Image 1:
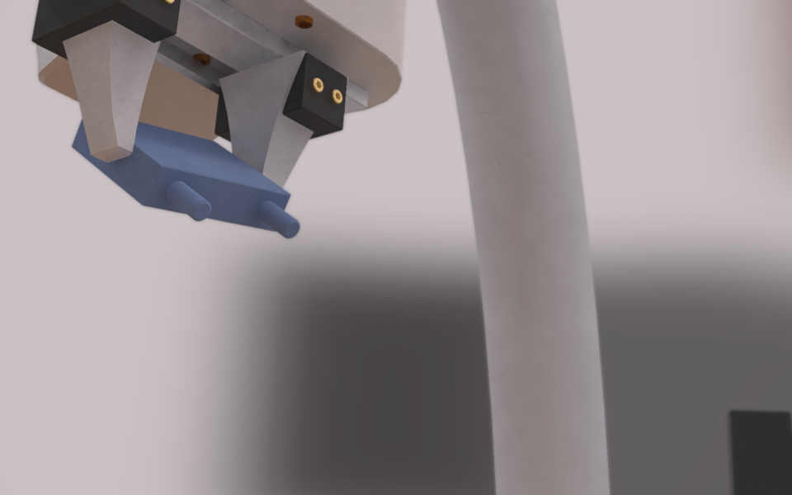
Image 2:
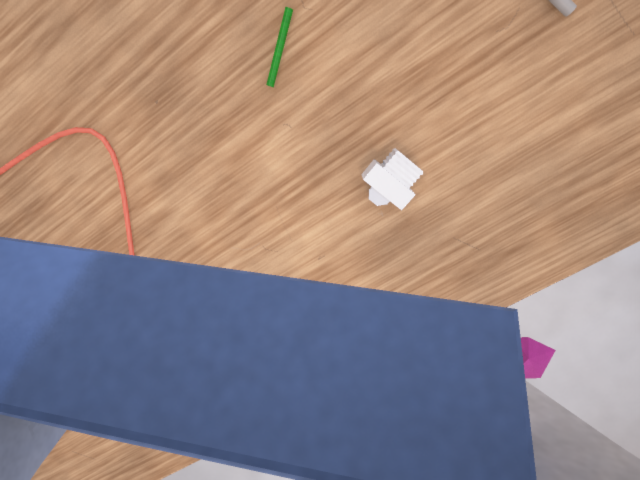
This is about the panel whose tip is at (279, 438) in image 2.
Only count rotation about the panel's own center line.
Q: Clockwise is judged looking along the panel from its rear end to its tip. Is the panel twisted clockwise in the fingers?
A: yes
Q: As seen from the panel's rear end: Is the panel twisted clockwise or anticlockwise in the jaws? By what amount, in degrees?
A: 10 degrees clockwise
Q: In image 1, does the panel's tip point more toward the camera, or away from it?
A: toward
